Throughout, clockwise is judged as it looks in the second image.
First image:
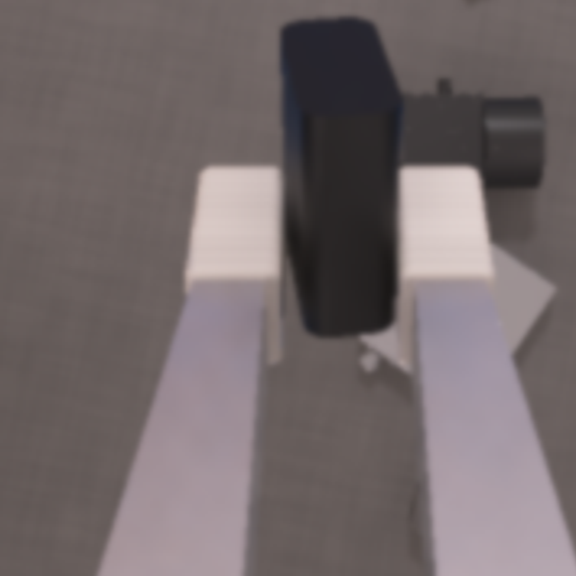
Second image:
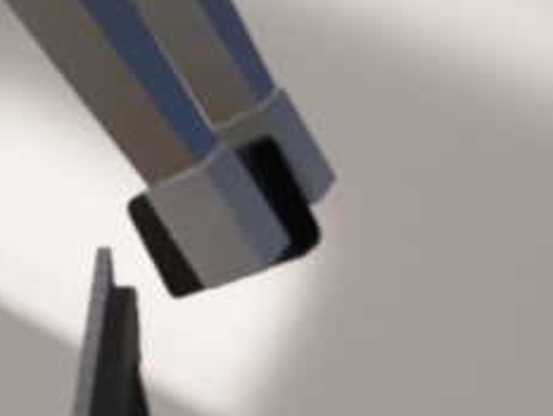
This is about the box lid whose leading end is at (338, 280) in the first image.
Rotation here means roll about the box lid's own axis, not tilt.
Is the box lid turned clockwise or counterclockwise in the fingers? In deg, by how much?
8.8° clockwise
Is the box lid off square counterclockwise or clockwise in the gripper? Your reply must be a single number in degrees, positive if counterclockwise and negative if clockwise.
-8.8
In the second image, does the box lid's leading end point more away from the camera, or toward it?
Toward
